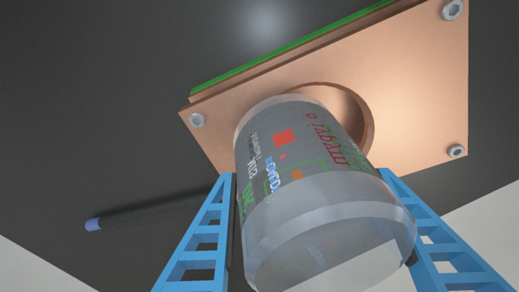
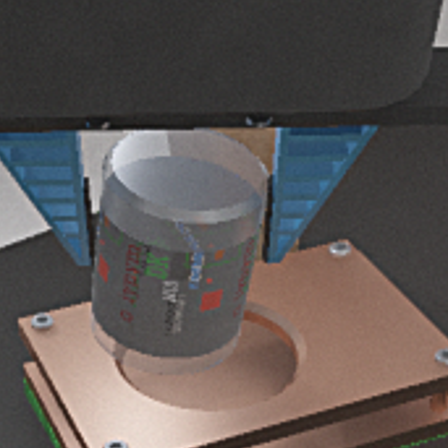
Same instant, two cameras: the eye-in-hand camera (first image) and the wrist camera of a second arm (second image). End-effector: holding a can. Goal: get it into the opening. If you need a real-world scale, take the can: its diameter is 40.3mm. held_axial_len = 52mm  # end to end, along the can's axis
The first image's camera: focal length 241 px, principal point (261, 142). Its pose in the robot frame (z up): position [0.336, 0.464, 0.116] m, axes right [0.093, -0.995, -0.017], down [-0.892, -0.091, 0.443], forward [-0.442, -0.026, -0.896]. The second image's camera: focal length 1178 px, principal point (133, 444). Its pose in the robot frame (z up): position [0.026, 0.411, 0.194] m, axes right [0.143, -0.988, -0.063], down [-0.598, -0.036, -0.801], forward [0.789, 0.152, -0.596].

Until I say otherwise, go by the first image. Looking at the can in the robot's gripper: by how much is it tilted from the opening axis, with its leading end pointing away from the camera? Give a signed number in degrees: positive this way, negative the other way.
-7
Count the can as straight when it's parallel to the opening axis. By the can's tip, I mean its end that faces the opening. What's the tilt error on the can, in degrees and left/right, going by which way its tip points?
5° left
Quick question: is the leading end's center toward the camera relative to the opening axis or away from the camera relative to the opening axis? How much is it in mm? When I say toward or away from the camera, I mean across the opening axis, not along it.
Toward, 7.9 mm
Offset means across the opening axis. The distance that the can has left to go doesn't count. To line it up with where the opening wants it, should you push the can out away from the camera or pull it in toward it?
Push out
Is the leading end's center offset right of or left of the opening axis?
Left
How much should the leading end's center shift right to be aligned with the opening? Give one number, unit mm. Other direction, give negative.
10.3
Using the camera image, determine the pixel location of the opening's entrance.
(311, 142)
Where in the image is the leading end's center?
(284, 138)
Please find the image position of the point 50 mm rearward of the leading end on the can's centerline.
(331, 261)
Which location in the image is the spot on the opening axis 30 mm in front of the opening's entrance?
(331, 191)
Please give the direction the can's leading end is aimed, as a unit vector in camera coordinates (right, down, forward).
[-0.14, -0.58, 0.80]
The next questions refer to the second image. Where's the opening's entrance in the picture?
(209, 349)
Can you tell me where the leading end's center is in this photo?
(163, 329)
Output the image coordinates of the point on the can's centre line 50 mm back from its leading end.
(186, 172)
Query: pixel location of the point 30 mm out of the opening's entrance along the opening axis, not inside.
(210, 254)
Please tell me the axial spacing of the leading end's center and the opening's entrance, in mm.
3.7 mm
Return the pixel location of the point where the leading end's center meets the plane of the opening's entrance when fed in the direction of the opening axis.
(164, 340)
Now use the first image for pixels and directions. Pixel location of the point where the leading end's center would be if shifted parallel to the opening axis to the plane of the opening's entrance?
(283, 134)
